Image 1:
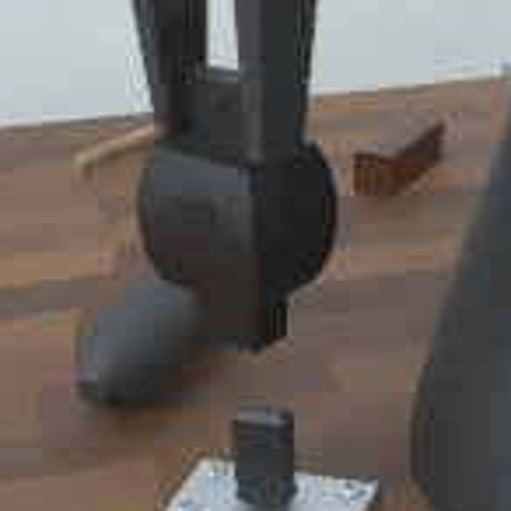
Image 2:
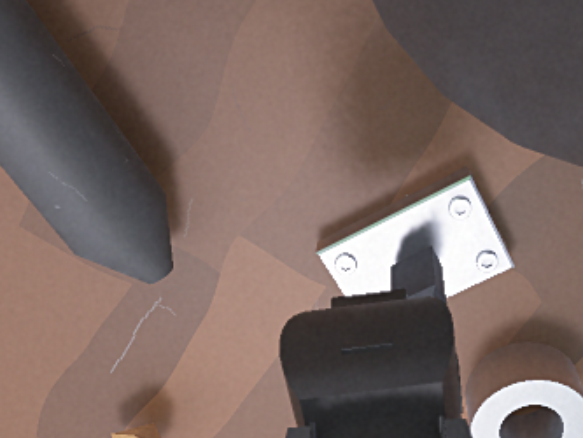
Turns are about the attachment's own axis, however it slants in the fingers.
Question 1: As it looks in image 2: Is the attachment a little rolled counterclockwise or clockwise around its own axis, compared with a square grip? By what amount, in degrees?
5° counterclockwise
